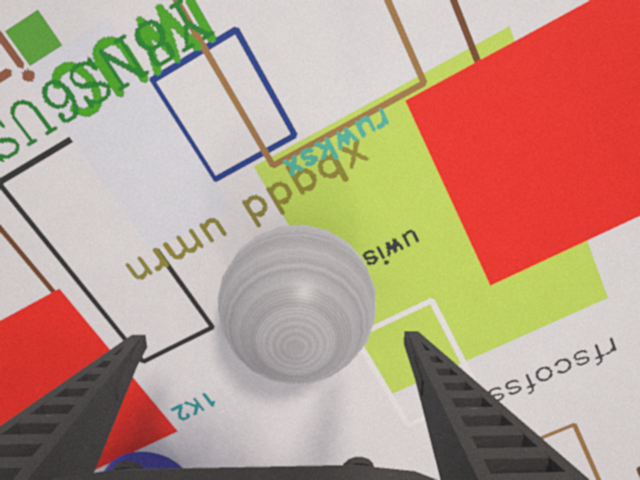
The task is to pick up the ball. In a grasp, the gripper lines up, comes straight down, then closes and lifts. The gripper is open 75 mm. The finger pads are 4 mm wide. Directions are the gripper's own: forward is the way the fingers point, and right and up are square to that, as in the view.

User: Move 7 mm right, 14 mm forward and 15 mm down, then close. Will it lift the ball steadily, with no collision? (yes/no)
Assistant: no

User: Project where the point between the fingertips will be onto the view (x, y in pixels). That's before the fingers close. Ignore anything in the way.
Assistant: [301, 354]
